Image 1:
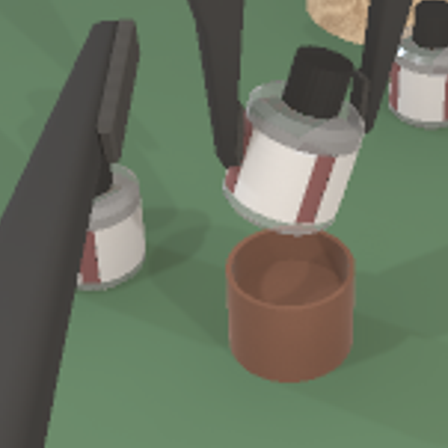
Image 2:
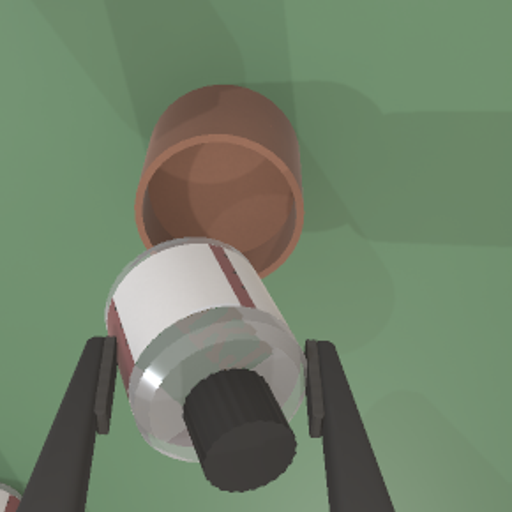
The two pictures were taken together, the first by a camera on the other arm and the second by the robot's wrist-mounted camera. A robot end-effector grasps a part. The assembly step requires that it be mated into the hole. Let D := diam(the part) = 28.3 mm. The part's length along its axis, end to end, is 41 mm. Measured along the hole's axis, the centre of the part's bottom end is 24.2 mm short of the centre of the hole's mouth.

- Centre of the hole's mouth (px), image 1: [290, 265]
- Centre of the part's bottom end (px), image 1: [277, 207]
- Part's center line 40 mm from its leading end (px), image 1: [325, 61]
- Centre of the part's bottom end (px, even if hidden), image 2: [181, 302]
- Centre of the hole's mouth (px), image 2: [219, 216]
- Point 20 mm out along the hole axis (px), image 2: [214, 270]
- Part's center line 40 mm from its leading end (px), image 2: [249, 454]
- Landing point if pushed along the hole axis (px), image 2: [190, 234]
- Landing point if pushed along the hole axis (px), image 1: [278, 282]
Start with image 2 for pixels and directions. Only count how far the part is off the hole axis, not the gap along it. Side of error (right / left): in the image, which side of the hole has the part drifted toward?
Left
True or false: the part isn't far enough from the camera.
False
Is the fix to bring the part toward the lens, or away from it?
Toward the lens, 5 mm.
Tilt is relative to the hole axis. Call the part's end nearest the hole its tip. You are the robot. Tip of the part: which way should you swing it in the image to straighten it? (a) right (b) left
a
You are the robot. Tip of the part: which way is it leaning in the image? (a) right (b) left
b
